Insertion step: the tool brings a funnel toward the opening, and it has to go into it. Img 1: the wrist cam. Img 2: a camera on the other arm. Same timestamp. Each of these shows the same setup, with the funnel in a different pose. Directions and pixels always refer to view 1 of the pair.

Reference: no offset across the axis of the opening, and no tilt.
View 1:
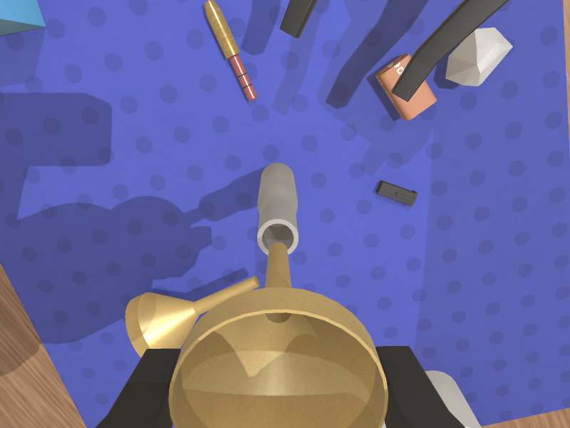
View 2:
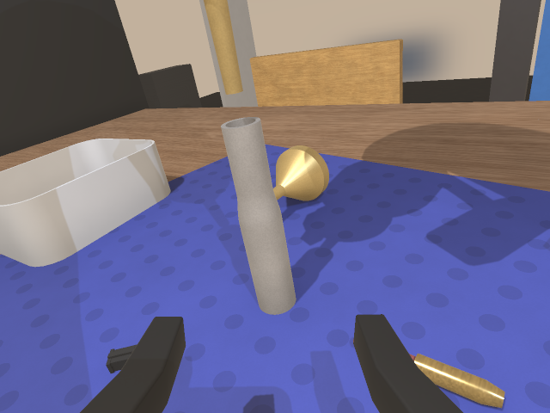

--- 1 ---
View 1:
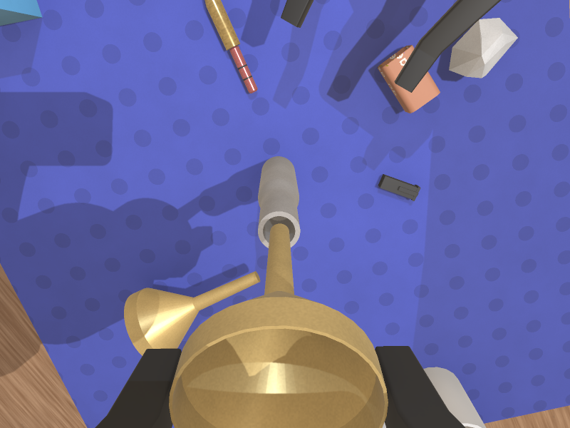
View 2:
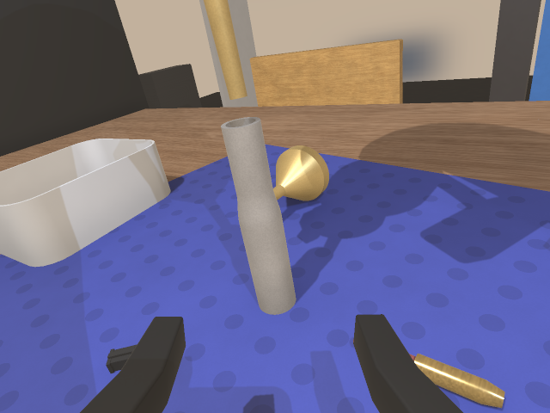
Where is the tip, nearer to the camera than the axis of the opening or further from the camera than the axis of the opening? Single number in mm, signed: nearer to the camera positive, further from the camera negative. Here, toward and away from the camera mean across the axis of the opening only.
+4.4

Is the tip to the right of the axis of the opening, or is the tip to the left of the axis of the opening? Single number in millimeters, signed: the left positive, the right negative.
-0.3

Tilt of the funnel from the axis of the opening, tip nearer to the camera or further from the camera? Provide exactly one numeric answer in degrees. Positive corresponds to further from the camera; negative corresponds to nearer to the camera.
-7
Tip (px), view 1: (279, 232)
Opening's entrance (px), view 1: (279, 231)

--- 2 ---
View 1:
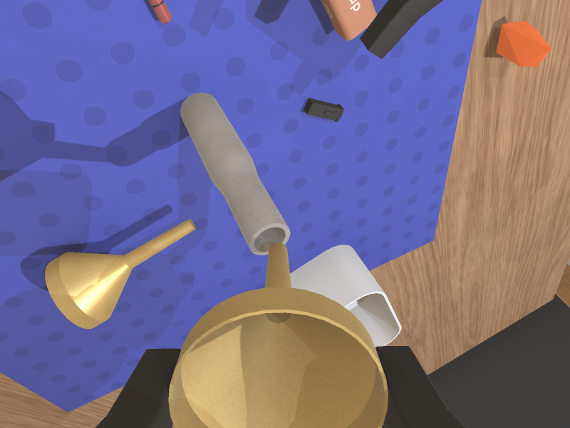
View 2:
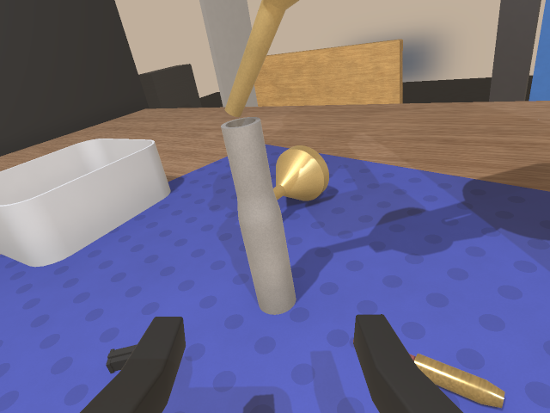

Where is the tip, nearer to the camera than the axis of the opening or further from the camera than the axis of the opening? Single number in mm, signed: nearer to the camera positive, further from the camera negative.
-2.9

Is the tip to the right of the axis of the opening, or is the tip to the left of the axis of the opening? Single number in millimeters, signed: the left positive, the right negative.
-0.7

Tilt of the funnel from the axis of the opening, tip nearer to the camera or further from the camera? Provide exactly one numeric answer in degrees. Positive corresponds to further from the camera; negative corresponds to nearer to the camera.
+33
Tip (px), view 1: (278, 250)
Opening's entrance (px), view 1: (270, 239)
